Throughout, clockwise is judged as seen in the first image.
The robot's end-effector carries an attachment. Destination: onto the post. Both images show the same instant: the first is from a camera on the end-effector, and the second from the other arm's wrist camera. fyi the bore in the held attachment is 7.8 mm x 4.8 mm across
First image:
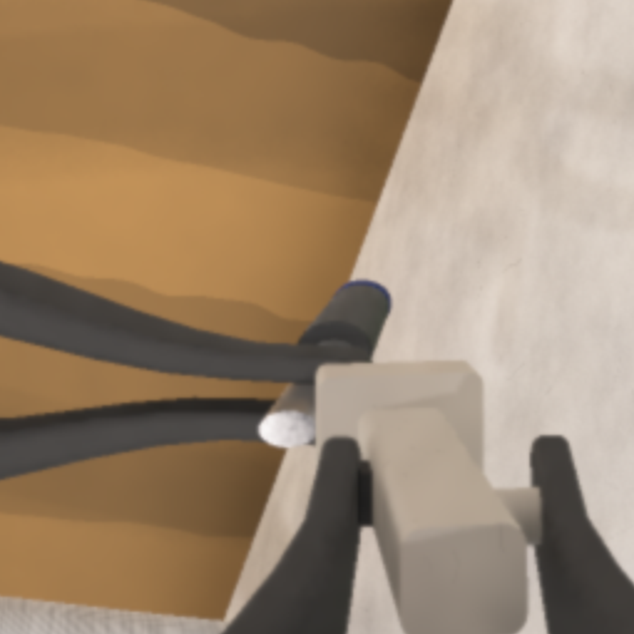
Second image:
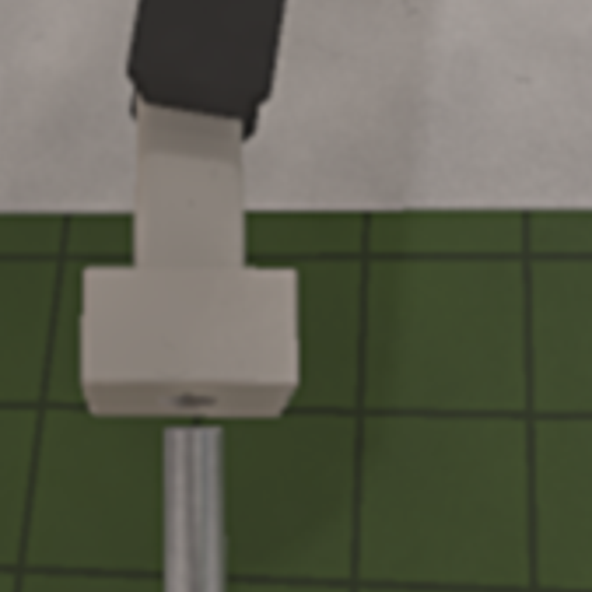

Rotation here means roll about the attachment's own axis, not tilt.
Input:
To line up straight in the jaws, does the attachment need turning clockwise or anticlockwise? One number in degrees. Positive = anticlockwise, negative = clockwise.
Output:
0
